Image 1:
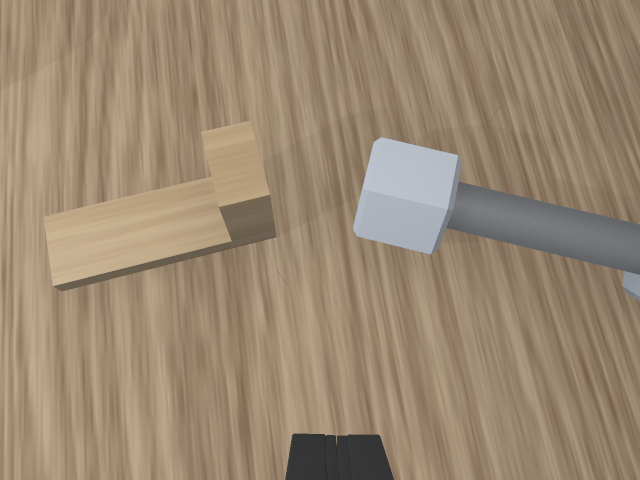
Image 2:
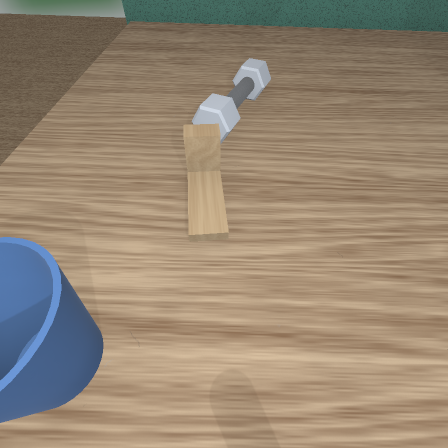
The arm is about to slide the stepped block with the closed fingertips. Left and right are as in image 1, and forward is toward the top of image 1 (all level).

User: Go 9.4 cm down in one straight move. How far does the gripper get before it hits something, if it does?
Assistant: All the way
